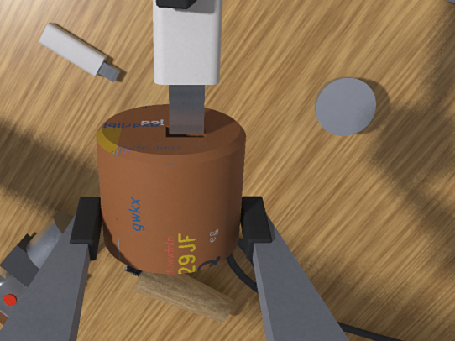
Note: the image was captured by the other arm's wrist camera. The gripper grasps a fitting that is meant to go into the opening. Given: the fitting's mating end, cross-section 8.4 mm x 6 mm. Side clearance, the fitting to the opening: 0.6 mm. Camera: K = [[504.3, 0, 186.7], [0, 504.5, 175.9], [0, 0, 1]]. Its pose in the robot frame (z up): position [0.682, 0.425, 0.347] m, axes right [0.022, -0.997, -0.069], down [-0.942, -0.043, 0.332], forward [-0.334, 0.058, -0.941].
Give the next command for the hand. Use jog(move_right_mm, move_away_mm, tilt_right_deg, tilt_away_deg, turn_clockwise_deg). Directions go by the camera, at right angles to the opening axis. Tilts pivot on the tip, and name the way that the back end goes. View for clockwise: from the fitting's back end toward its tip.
jog(-0.2, 0.2, 0, 0, 0)

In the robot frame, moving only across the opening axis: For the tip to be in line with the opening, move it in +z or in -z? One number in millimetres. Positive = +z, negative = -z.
0

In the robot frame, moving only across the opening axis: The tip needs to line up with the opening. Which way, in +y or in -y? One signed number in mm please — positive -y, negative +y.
0

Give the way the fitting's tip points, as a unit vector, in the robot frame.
[-0.99, 0.00, -0.13]

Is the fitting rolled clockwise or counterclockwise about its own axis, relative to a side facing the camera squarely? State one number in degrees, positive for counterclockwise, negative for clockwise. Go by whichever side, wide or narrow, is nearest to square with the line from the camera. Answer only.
+2

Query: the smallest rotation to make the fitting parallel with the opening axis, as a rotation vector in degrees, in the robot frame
[0, 0, 0]

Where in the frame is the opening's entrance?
(185, 131)

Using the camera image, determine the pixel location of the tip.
(186, 129)

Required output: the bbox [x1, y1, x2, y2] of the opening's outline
[166, 126, 205, 137]

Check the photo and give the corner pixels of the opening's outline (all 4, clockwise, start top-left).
(166, 126), (203, 126), (205, 137), (166, 137)

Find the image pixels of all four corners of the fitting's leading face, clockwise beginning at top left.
(170, 125), (201, 125), (202, 134), (170, 134)

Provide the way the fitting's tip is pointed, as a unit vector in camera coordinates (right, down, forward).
[-0.01, 0.89, 0.45]

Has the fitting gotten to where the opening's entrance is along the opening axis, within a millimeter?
Yes

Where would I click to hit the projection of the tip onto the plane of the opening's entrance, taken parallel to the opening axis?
(186, 131)

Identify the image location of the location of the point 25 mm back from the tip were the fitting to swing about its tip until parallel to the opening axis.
(187, 26)

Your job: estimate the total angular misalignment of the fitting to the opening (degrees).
0°
